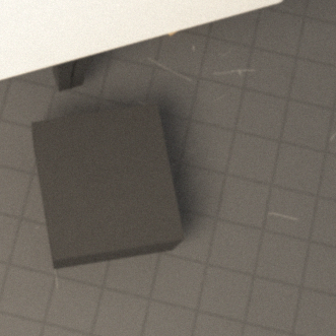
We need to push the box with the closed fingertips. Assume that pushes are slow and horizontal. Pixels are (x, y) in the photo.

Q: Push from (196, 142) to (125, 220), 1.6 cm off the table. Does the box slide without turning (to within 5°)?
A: No
